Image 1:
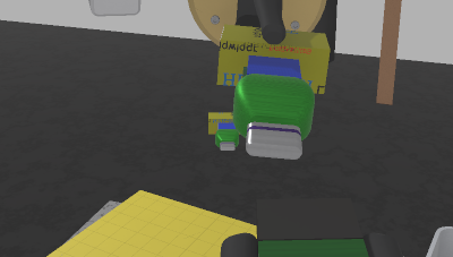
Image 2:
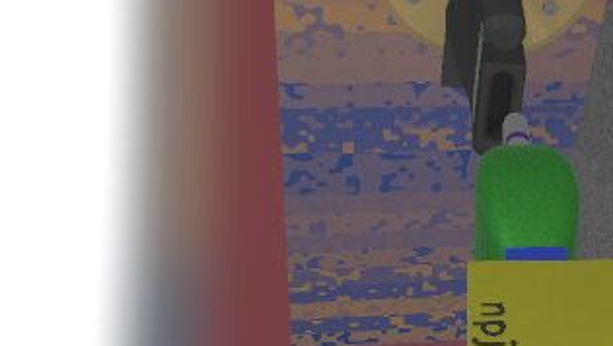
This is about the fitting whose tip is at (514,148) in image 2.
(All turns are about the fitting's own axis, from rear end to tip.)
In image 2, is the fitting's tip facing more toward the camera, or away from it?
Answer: away
